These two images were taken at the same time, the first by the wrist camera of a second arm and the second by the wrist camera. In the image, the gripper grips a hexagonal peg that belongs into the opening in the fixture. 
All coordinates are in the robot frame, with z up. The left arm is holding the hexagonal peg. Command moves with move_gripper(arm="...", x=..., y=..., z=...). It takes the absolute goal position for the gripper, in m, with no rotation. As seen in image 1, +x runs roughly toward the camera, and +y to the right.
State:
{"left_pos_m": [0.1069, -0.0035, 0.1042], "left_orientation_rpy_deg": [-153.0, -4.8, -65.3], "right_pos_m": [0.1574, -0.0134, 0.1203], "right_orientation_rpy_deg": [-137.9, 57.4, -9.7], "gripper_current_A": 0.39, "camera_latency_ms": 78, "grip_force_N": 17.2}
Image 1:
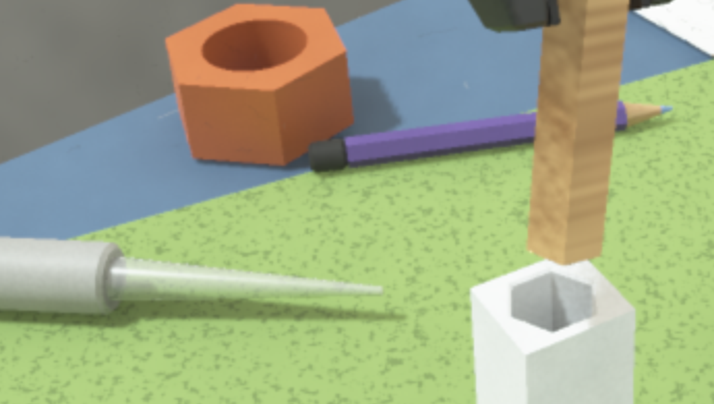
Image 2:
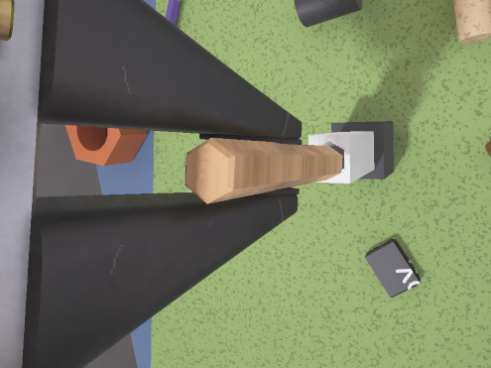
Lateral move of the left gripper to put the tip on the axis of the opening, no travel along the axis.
move_gripper(arm="left", x=0.1038, y=-0.0049, z=0.1042)
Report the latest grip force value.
17.2 N
